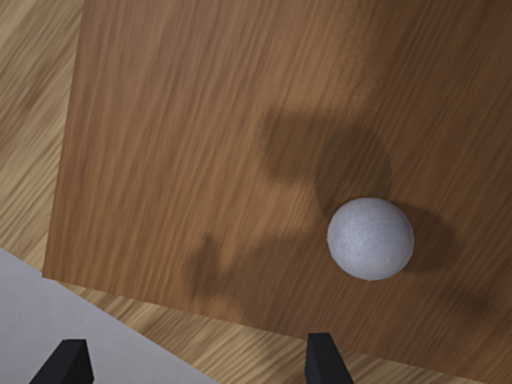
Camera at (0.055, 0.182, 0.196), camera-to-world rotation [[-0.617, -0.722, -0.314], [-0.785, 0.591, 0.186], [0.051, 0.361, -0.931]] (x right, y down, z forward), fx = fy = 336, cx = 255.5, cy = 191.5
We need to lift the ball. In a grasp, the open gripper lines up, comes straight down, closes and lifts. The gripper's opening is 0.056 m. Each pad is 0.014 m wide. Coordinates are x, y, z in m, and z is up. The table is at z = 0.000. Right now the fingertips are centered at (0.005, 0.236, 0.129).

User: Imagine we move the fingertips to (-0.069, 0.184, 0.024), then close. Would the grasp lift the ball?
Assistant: Yes
